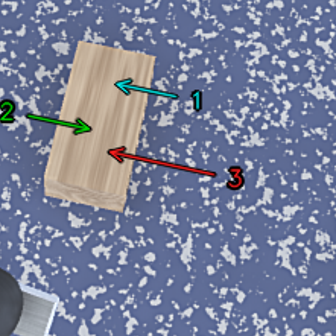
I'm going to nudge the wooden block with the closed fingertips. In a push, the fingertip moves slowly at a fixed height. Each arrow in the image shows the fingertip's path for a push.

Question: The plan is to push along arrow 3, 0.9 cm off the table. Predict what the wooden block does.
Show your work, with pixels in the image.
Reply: The push goes from (214, 174) to (110, 152).
In the image, it goes mostly left.
The center of mass is at (100, 125).
The push's line passes below the center of mass.
Pushing left, below the center of mass, turns it clockwise.
Answer: It slides, and turns clockwise by about 25° (seen from above).
